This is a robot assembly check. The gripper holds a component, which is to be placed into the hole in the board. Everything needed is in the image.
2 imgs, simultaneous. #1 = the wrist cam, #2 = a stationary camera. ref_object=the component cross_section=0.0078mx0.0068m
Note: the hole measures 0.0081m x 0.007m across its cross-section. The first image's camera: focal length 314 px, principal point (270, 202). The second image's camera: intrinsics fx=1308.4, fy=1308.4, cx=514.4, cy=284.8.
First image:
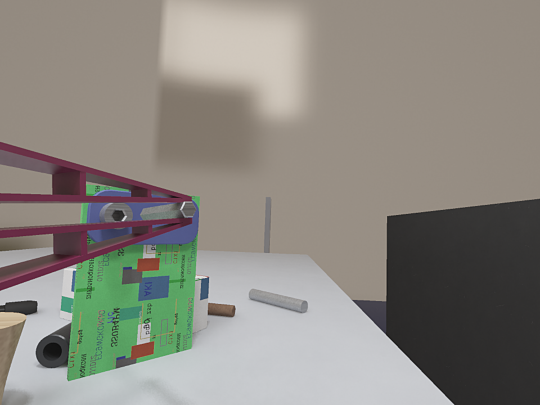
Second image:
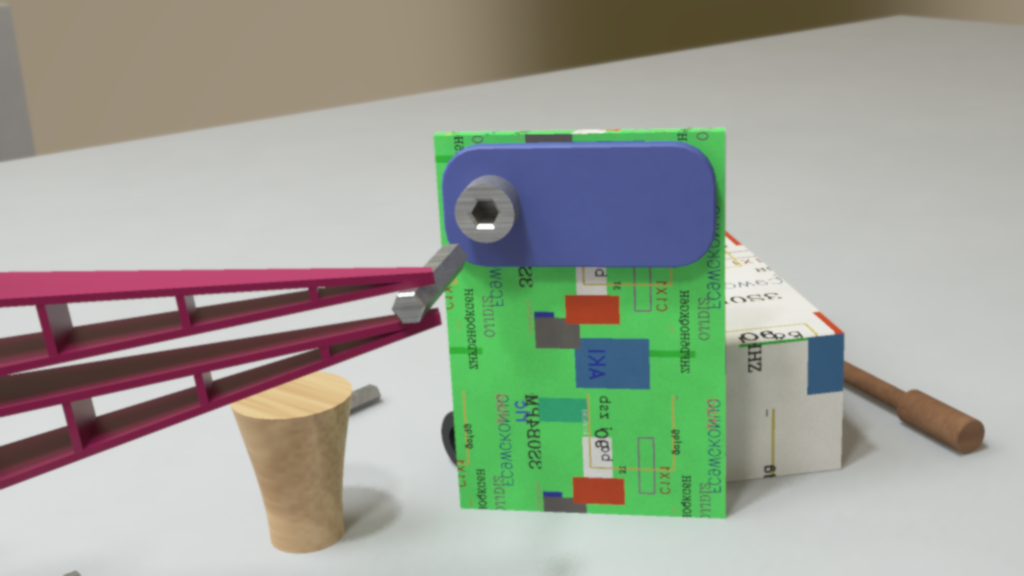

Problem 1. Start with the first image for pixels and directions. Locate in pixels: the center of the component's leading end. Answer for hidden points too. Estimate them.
(146, 214)
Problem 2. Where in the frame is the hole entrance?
(118, 215)
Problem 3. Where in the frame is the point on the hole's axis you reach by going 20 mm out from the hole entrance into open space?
(130, 215)
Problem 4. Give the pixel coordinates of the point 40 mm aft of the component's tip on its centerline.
(183, 210)
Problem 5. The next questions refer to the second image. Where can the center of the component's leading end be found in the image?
(453, 256)
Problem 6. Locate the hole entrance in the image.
(484, 213)
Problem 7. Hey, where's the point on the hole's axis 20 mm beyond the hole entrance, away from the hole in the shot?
(469, 233)
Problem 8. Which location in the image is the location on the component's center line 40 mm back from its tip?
(413, 301)
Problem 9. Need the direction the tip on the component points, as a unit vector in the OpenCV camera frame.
[0.18, -0.27, 0.95]
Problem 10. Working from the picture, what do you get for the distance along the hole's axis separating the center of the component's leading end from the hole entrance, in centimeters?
4.3 cm
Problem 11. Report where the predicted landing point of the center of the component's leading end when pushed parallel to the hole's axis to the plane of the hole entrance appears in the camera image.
(486, 212)
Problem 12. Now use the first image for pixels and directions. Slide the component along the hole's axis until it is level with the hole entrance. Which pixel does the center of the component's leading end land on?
(120, 215)
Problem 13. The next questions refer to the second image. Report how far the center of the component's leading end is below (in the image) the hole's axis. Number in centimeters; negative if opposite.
0.0
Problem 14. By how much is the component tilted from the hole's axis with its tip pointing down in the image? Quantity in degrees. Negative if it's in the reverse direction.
3
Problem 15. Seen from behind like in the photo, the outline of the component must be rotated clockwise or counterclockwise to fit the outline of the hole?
clockwise
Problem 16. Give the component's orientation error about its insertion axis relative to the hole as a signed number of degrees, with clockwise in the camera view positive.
-5°
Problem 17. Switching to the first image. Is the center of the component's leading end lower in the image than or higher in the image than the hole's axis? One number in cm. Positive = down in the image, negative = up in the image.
0.0
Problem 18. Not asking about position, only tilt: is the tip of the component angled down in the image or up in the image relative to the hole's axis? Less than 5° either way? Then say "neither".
neither
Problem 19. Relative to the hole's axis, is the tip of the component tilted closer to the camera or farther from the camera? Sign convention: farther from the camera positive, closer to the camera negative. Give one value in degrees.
0
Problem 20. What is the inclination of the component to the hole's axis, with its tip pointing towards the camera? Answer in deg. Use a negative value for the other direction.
0
